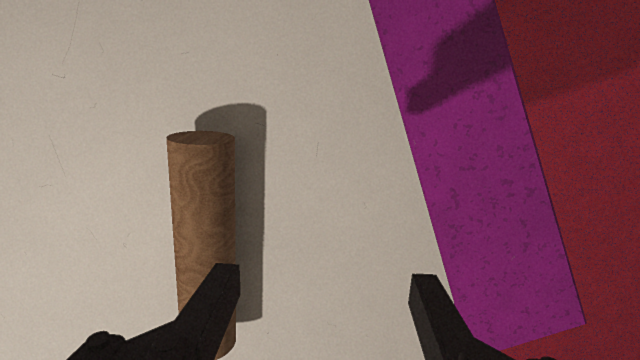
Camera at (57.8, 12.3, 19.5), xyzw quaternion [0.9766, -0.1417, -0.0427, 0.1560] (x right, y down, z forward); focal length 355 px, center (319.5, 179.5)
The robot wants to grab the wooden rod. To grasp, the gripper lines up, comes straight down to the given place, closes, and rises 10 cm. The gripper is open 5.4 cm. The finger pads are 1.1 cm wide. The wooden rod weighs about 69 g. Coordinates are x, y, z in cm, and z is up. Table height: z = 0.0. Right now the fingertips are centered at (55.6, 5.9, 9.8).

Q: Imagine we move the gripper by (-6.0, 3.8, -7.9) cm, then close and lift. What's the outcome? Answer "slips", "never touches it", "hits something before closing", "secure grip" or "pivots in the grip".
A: secure grip

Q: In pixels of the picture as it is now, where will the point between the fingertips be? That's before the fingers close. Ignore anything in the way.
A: (197, 159)
